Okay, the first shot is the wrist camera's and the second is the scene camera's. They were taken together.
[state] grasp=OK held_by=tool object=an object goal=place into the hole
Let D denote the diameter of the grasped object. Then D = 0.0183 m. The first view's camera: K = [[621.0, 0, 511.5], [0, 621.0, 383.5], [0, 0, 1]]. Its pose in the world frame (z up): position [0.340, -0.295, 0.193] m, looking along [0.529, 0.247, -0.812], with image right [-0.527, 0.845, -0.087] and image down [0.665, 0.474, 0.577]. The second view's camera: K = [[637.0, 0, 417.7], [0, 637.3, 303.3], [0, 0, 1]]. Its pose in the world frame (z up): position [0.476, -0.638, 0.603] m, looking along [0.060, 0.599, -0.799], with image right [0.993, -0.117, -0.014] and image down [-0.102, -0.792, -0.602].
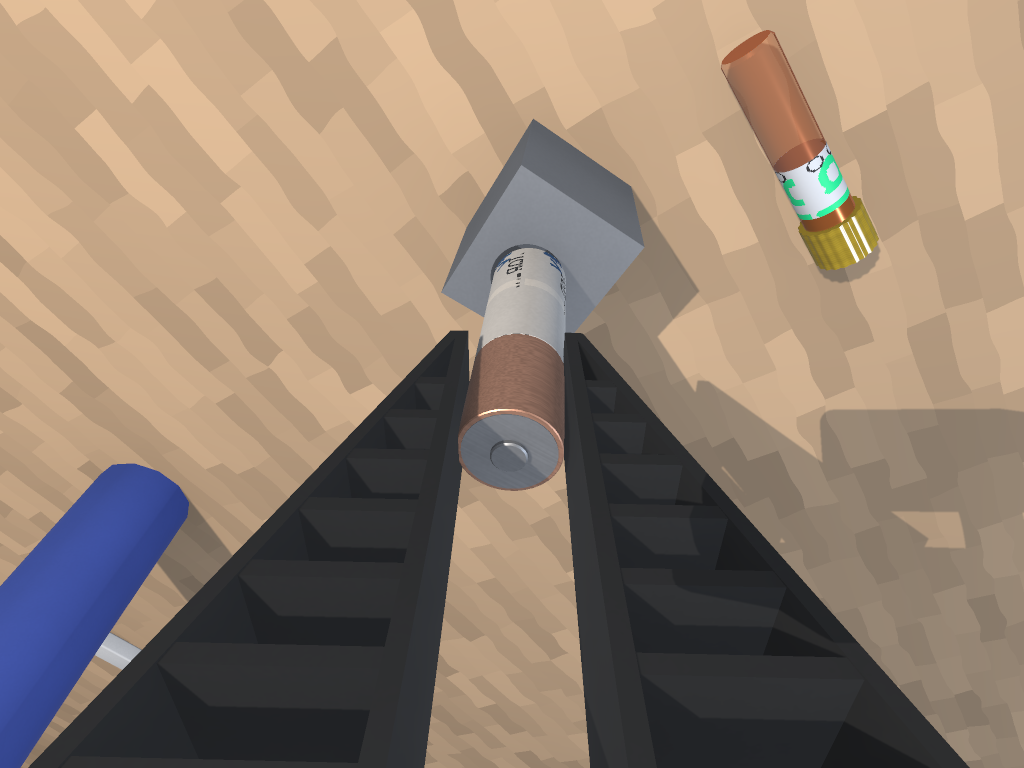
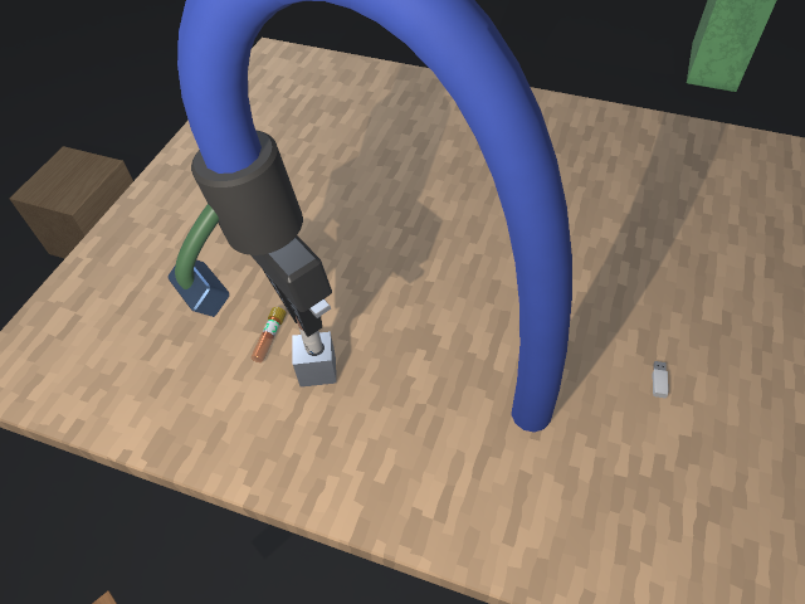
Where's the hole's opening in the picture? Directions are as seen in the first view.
[527, 279]
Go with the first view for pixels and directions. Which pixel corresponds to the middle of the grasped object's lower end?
[529, 281]
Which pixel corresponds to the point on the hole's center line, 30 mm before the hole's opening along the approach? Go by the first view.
[518, 339]
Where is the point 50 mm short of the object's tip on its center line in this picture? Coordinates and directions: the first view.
[515, 399]
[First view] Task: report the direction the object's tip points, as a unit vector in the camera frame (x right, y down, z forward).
[0.08, -0.58, 0.81]
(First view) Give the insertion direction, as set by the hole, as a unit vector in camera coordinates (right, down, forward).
[0.09, -0.58, 0.81]
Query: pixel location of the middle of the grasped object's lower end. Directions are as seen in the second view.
[313, 346]
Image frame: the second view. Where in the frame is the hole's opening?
[315, 348]
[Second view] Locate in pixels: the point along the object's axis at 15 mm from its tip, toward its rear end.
[311, 338]
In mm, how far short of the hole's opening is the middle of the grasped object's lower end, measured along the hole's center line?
3.2 mm
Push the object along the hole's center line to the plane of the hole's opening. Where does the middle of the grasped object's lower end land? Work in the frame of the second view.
[314, 348]
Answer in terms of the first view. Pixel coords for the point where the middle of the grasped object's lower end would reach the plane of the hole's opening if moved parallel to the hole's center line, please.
[530, 275]
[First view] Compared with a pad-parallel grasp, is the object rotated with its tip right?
Yes
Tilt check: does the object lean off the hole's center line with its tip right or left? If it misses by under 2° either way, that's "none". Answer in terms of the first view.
none
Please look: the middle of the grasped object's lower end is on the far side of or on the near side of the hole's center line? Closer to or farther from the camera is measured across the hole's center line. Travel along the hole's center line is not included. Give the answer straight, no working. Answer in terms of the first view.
Near side
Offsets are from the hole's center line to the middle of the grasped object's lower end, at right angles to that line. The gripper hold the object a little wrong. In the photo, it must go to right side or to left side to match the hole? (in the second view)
Right side
